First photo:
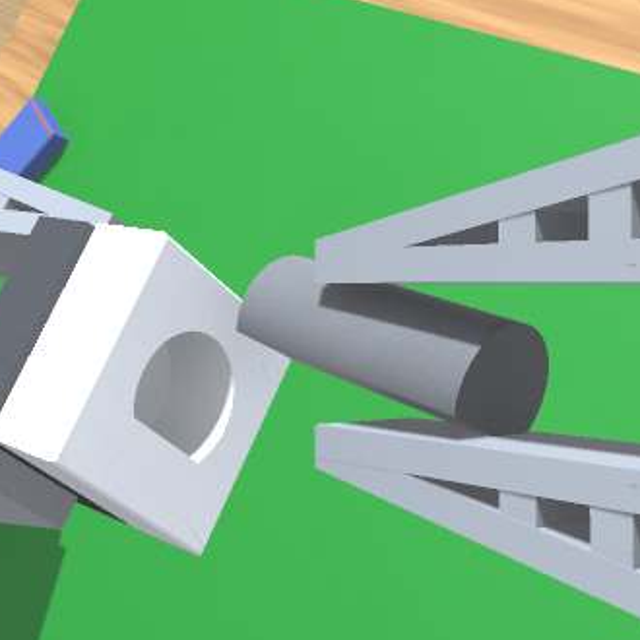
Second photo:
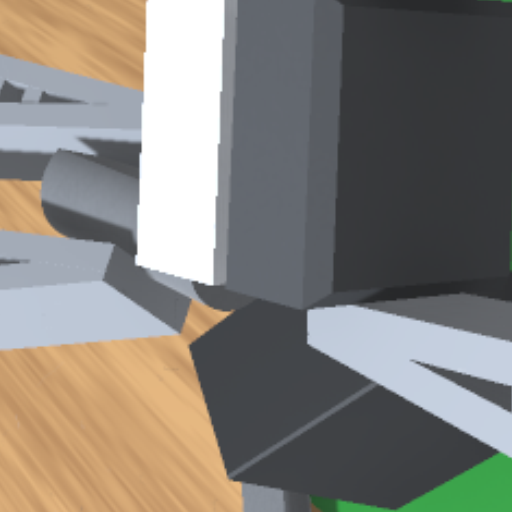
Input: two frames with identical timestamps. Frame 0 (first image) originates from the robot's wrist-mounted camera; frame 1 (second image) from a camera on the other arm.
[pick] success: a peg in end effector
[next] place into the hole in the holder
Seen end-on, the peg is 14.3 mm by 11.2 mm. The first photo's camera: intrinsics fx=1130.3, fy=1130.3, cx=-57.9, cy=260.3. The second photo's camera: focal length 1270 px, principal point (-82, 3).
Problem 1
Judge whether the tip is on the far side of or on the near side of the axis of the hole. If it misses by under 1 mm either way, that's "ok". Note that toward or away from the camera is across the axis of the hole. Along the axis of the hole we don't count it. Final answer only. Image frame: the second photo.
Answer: Far side
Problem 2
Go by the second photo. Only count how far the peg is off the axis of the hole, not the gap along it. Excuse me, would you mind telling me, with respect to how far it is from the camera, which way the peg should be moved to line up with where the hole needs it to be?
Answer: Nearer the camera
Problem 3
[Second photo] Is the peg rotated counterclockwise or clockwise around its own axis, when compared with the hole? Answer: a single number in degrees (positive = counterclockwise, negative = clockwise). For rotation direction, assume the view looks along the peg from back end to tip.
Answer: 10
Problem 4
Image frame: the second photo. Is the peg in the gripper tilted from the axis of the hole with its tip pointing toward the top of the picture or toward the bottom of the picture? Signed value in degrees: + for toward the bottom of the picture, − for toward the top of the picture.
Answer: 7
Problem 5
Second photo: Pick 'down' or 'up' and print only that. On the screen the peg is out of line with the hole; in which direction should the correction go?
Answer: up
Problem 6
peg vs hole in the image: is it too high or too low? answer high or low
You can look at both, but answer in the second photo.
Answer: low
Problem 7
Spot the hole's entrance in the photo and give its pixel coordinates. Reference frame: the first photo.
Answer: (185, 400)
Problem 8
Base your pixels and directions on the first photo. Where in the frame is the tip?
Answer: (282, 314)
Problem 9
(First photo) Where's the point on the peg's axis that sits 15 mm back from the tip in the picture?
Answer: (388, 353)
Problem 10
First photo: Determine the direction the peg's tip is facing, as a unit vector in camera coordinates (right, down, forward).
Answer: [-0.50, -0.23, 0.83]
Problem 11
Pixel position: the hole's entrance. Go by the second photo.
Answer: (240, 125)
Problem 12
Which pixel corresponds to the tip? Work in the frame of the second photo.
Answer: (237, 249)
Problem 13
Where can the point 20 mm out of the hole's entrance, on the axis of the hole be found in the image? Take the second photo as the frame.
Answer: (120, 110)
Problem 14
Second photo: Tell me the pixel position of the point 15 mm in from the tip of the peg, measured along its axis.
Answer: (150, 212)
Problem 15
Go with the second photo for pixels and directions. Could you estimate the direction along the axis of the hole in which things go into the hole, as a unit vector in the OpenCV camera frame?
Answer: [0.51, 0.01, -0.86]
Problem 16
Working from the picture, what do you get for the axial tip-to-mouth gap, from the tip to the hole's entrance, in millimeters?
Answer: 3.8
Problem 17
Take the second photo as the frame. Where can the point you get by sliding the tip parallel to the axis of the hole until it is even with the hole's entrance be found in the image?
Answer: (263, 255)
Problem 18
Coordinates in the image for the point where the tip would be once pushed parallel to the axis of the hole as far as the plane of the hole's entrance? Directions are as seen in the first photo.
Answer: (256, 310)
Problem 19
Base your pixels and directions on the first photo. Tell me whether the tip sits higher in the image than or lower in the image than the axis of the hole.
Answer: Higher
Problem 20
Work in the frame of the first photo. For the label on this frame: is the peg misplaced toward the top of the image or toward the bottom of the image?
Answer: Top
